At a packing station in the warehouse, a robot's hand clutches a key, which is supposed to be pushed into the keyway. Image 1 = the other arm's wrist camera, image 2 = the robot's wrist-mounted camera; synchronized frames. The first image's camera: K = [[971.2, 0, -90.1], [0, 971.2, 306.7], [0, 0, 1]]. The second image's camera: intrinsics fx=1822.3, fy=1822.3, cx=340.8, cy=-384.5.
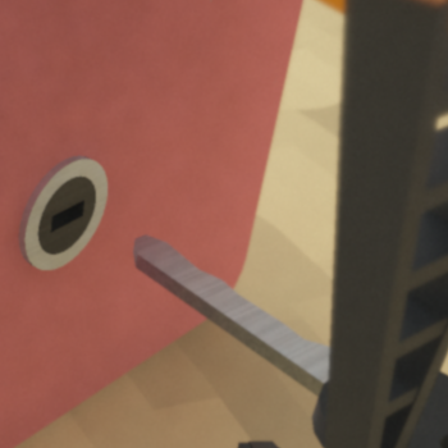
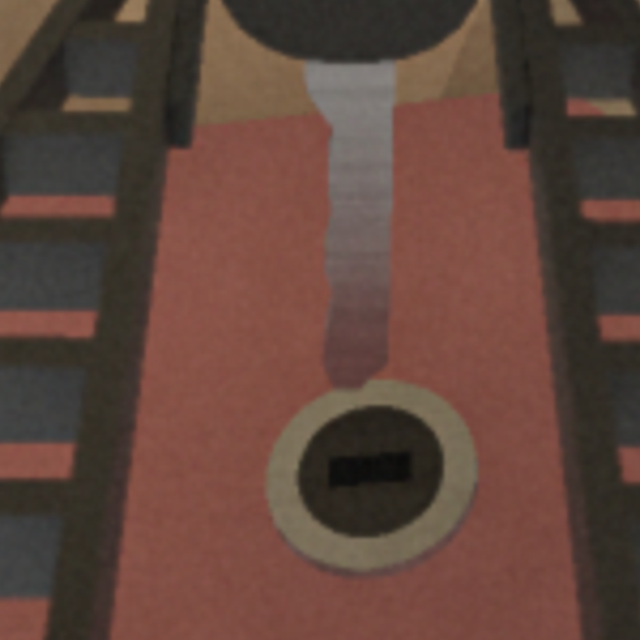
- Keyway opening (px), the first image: (67, 215)
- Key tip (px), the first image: (139, 243)
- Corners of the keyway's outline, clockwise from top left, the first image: (51, 216), (84, 199), (82, 215), (50, 232)
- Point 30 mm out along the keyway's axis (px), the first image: (242, 307)
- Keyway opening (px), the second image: (370, 469)
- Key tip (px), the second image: (347, 378)
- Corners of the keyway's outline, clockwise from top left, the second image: (329, 458), (412, 450), (413, 480), (328, 488)
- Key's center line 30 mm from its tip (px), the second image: (348, 86)
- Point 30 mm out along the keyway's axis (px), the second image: (314, 208)
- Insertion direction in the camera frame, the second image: [0.15, 0.87, 0.46]
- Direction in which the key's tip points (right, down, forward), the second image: [0.00, 0.89, 0.46]
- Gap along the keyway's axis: 13.1 mm
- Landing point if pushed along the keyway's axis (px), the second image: (370, 486)
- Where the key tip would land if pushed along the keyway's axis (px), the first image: (68, 206)
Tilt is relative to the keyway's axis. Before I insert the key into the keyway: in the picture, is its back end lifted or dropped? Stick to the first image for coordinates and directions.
Dropped
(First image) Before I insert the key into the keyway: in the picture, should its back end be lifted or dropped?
Lifted
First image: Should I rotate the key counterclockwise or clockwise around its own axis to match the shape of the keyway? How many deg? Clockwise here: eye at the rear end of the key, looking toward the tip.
0°
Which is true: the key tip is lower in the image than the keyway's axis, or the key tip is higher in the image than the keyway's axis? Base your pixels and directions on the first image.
Higher
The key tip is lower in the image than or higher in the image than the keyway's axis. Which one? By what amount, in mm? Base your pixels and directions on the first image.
Higher, 1.2 mm
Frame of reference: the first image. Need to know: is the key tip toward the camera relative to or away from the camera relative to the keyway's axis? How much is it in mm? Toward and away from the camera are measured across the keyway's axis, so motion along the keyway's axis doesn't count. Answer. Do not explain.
Toward, 0.9 mm
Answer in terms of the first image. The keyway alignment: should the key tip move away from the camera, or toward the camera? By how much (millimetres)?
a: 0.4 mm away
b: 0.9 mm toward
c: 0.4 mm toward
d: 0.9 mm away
d
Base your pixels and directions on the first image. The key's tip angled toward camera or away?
away
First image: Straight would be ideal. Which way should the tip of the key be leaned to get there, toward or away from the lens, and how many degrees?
Toward the lens, 7°
